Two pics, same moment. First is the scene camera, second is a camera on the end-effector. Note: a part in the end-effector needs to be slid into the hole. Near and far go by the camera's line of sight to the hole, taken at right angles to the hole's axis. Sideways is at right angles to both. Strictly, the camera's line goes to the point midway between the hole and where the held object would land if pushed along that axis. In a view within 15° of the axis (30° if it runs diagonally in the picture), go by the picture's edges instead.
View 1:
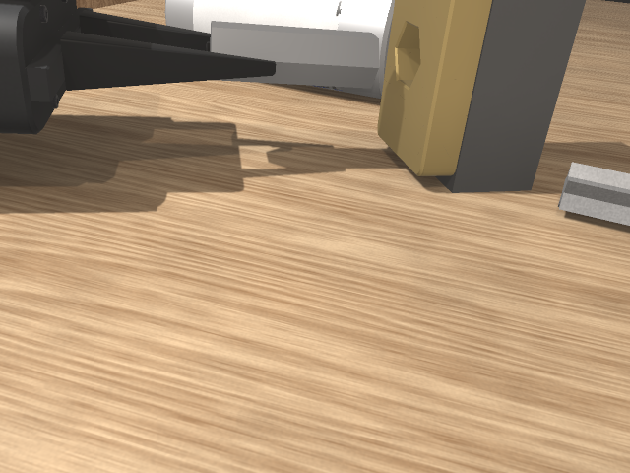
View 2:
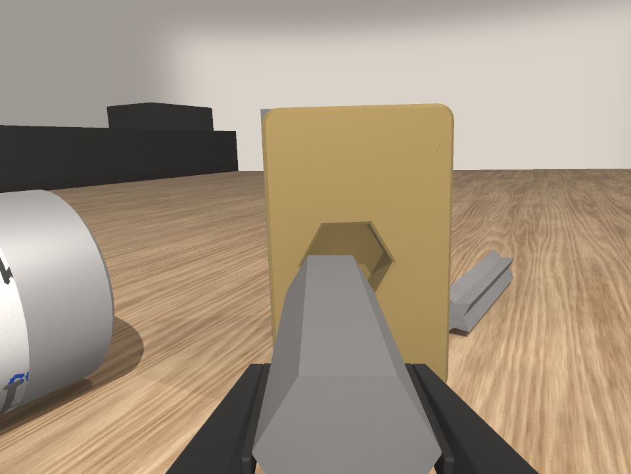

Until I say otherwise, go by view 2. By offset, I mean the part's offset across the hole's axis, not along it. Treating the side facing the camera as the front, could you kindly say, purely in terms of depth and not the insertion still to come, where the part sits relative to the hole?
Behind it
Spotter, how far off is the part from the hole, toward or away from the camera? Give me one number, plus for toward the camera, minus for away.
-1.4 mm
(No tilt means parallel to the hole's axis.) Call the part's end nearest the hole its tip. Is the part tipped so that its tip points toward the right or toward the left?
Its tip points toward the right.
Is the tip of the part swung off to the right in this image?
Yes.
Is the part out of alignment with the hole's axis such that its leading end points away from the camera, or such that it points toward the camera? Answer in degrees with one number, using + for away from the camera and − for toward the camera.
2
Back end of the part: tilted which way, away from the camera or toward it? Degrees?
Toward the camera, 2°
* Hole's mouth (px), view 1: (407, 55)
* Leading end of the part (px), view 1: (371, 60)
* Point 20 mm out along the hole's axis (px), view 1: (356, 53)
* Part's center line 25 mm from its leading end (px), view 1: (307, 56)
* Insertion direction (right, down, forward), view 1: [0.97, -0.05, 0.25]
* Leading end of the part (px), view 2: (330, 292)
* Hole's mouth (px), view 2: (347, 264)
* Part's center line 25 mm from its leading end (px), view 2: (334, 331)
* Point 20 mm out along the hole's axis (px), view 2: (358, 287)
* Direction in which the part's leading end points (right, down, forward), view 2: [0.00, -0.17, 0.99]
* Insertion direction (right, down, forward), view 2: [-0.06, -0.19, 0.98]
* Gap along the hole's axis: 1.17 cm
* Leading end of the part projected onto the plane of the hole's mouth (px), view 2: (326, 278)
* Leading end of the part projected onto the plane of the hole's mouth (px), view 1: (400, 61)
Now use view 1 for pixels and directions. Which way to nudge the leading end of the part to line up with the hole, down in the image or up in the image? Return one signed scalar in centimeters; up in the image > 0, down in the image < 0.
0.22
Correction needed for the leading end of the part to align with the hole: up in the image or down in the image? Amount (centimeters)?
0.22 cm up
